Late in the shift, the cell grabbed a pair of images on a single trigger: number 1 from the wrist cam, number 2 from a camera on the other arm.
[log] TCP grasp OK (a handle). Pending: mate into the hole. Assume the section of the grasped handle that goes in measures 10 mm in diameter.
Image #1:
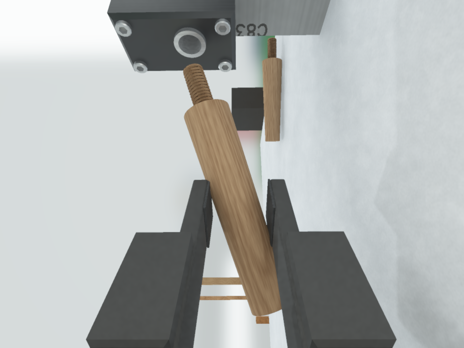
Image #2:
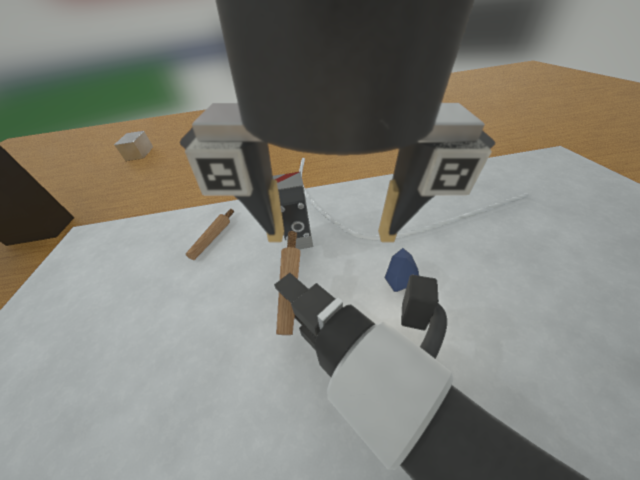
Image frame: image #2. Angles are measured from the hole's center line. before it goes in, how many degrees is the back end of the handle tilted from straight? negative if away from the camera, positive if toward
-18.9°
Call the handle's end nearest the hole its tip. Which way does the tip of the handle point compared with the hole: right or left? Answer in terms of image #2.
Right
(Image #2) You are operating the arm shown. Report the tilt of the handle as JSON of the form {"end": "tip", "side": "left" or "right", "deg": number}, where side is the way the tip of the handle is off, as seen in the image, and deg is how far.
{"end": "tip", "side": "right", "deg": 9.7}
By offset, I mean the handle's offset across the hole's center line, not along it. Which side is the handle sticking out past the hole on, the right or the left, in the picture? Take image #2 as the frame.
left
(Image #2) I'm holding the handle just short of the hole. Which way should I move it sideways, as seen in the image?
Right.
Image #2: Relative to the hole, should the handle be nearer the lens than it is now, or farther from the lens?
Nearer
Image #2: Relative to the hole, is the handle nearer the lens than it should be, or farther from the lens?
Farther
